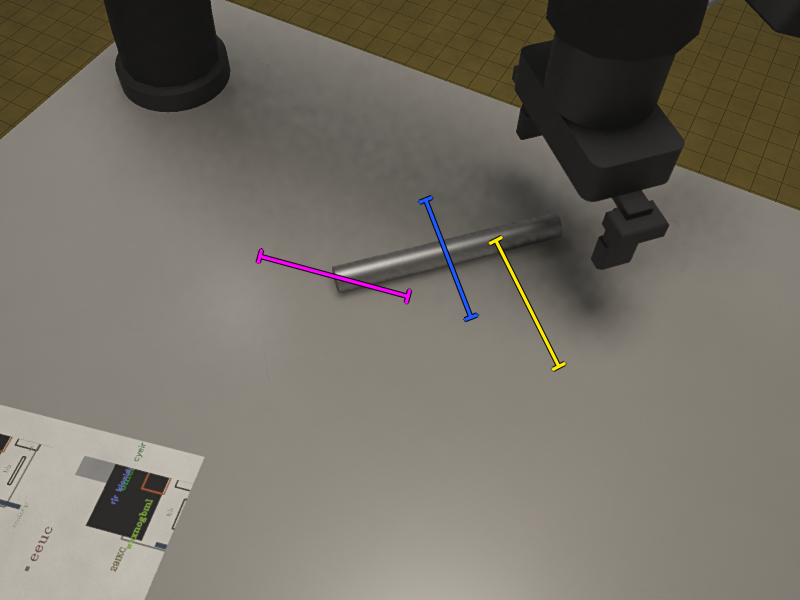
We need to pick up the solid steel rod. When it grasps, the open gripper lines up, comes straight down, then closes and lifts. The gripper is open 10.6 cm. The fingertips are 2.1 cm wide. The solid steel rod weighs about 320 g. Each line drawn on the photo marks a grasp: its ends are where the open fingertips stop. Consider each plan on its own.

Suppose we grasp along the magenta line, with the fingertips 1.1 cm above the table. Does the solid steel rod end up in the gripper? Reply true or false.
false

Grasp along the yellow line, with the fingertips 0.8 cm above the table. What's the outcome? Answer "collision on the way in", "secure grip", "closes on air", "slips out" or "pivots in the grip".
collision on the way in

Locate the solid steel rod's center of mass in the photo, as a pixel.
[449, 251]
